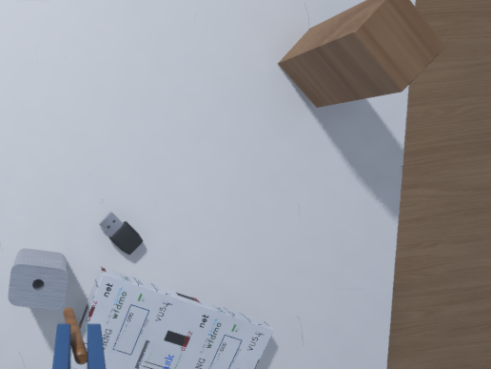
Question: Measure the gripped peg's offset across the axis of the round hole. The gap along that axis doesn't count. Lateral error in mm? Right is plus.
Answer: 17.0 mm
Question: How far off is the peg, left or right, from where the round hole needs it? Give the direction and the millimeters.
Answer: 17.0 mm right
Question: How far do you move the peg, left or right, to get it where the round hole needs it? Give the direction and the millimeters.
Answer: 17.0 mm left
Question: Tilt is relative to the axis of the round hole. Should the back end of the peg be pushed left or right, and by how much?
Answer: Left, 4°
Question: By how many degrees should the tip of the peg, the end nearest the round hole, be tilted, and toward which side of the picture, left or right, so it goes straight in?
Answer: 4° to the right
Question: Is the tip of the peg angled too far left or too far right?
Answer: Too far left
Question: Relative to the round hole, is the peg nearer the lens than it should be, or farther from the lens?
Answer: Farther
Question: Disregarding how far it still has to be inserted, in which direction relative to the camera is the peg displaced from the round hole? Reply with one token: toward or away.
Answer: away
